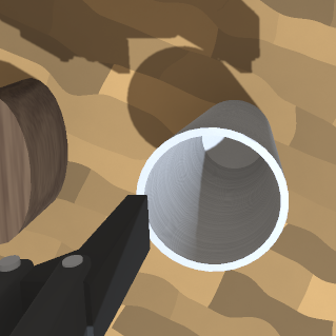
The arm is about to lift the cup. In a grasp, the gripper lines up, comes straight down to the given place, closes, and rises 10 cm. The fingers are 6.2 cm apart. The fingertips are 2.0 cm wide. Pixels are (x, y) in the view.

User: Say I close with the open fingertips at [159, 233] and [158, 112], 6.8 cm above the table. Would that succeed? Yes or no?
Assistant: No
